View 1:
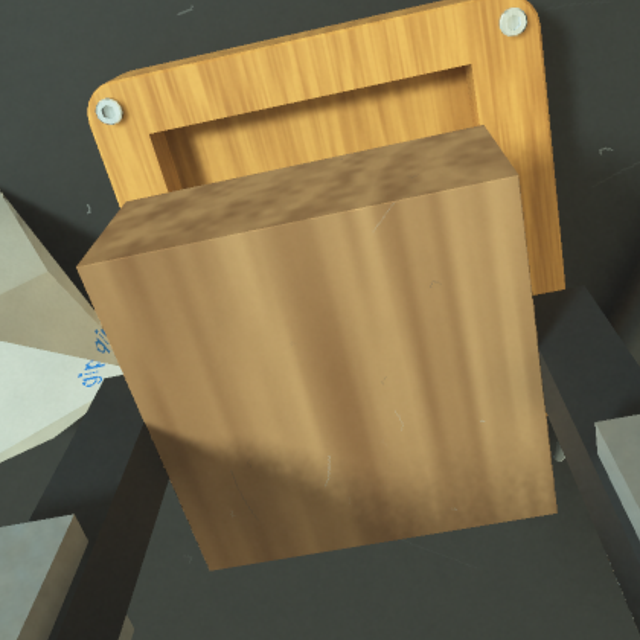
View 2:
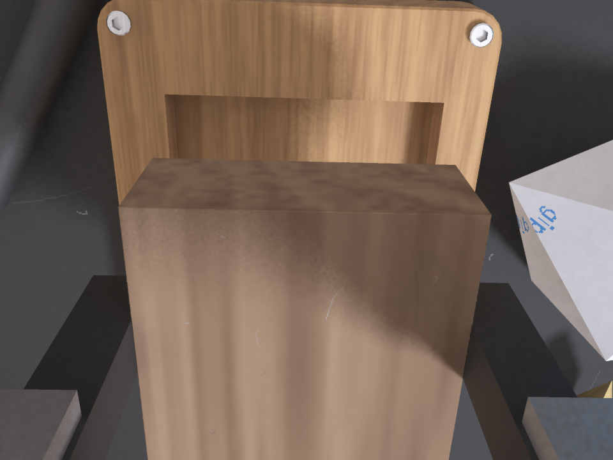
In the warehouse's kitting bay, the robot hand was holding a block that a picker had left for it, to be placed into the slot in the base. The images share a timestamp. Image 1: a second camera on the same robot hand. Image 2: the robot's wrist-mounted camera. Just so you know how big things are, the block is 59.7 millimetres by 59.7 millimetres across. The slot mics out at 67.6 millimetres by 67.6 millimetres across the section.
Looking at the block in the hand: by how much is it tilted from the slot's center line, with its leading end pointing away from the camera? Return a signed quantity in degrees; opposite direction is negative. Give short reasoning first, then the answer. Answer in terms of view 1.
Leading end at (341, 318)
20 mm back along its center line: (341, 384)
If it were straight, that would be at (340, 379)
The difference has a component of 4.2 px away from the camera
At about 5.44 px/mm, that's 4.2 / 5.44 = 0.8 mm
Its back end leans asin(0.8 / 20) = 2° that way, so its leading end points towards the camera
Answer: -2
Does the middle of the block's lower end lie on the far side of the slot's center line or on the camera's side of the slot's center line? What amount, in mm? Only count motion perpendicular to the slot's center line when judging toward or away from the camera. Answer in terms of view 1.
0.0 mm
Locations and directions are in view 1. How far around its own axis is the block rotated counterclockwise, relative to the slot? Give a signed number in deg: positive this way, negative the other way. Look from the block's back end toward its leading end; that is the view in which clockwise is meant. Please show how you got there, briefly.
Across its leading end, its midline runs from (183, 349) to (505, 286)
Matched to the slot, that would run from (183, 348) to (505, 287)
So it's rolled about 0°
Answer: 0
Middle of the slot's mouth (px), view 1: (342, 249)
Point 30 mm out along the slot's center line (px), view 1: (341, 311)
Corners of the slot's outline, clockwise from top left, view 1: (148, 134), (471, 63), (510, 349), (237, 399)
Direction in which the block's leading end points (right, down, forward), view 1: [-0.01, -0.45, 0.89]
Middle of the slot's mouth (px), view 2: (301, 223)
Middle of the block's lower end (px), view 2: (301, 291)
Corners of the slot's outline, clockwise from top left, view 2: (164, 94), (444, 102), (412, 328), (182, 323)
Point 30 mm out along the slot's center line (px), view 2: (301, 284)
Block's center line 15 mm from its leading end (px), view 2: (301, 331)
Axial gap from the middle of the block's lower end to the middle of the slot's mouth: 32.8 mm
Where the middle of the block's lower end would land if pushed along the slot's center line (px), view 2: (301, 223)
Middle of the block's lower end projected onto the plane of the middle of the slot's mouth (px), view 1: (342, 249)
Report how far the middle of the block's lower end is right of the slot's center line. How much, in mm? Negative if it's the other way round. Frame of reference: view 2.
0.0
